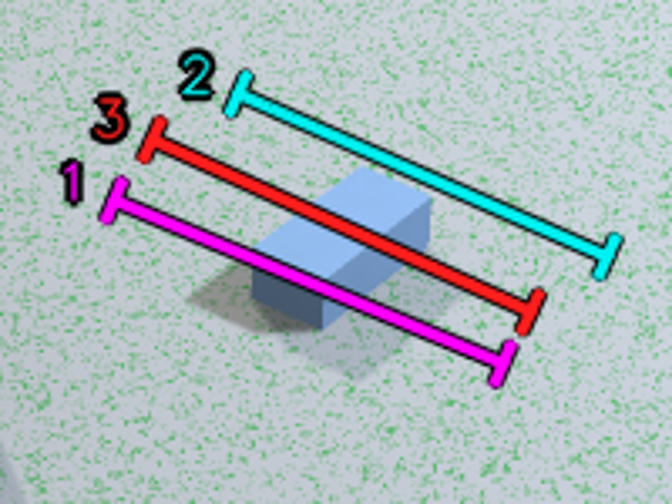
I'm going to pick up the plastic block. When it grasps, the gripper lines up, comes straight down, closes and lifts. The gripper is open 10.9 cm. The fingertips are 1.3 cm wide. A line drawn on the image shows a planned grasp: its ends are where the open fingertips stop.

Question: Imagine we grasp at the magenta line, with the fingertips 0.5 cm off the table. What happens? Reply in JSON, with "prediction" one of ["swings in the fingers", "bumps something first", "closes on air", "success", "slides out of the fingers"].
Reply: {"prediction": "success"}
